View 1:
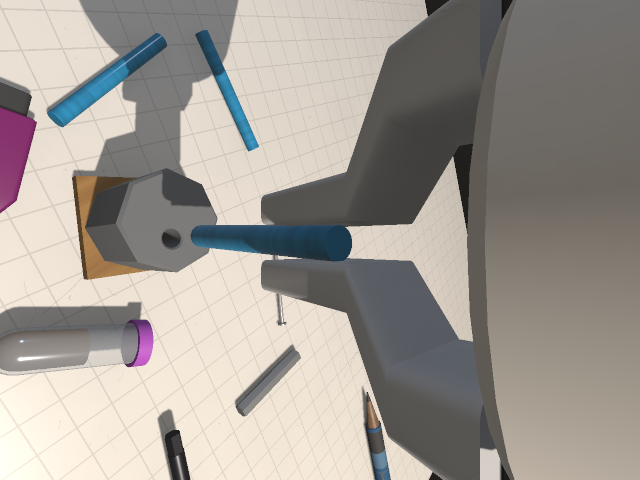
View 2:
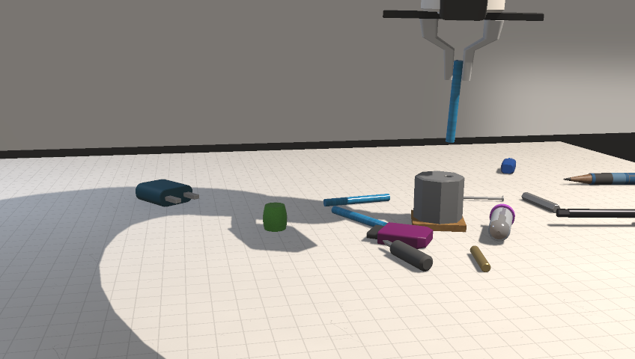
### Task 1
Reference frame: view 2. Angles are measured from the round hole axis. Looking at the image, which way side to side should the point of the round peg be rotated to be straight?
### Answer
Right

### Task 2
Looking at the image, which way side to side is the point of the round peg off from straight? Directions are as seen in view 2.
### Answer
Left

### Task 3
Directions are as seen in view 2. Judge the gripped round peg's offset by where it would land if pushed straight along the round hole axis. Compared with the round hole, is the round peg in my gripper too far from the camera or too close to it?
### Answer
It's too close to the camera.

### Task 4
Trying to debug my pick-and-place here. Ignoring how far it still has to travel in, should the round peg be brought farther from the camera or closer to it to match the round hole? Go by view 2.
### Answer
Farther

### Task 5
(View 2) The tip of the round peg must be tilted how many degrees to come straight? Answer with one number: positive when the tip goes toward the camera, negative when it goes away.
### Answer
+7°

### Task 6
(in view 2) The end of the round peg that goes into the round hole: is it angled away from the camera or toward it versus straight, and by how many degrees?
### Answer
Away from the camera, 7°
